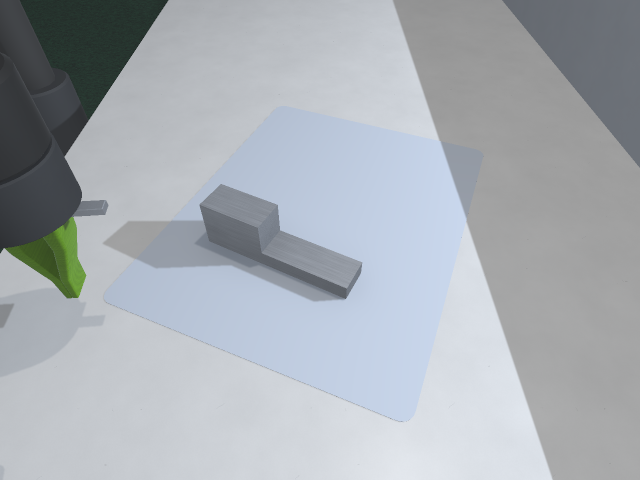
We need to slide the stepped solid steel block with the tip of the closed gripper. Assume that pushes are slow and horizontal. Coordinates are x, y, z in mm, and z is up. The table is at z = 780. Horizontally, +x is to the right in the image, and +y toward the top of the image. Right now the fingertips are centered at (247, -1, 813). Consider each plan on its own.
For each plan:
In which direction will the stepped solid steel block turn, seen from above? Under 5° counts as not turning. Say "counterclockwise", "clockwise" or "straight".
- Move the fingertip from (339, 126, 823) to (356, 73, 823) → counterclockwise
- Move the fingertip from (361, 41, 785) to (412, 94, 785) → clockwise
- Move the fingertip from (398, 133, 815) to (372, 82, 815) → counterclockwise
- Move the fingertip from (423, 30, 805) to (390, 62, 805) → straight
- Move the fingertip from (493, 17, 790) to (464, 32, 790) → straight
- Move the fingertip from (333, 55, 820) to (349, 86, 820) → clockwise
